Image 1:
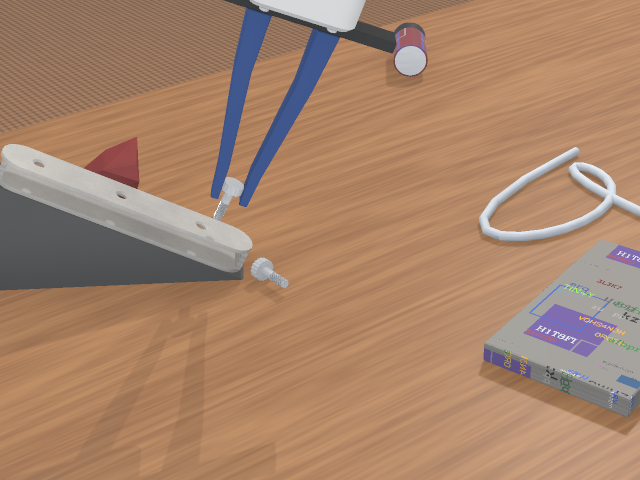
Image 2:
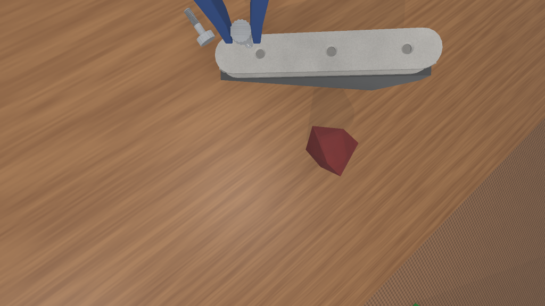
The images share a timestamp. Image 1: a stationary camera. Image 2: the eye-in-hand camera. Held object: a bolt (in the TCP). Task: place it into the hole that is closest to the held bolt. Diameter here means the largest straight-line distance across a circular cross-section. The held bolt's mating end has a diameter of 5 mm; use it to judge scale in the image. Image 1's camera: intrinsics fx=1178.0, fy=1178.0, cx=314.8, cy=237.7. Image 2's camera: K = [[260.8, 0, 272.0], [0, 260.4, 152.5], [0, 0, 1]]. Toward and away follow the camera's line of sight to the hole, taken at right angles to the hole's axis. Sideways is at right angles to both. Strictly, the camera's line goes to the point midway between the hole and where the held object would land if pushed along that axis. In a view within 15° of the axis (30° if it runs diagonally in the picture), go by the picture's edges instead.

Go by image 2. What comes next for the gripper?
Shift the bolt 3 mm right and 5 mm closer to the camera. Then slide it straight in.
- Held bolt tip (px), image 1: (217, 218)
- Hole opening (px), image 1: (201, 225)
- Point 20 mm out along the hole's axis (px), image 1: (216, 195)
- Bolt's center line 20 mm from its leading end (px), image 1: (231, 187)
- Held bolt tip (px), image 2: (249, 44)
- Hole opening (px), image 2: (259, 53)
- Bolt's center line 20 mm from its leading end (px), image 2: (241, 32)
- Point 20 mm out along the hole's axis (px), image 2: (254, 42)
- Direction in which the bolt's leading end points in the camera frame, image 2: [0.11, -0.09, 0.99]
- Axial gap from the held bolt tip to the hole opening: 9 mm
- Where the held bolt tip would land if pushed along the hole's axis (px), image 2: (251, 49)
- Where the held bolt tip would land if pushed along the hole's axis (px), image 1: (210, 231)
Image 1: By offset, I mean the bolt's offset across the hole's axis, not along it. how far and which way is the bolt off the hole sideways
6 mm right
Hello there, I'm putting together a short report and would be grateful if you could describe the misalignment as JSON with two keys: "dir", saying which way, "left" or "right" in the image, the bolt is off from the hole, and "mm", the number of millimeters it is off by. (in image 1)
{"dir": "right", "mm": 6}
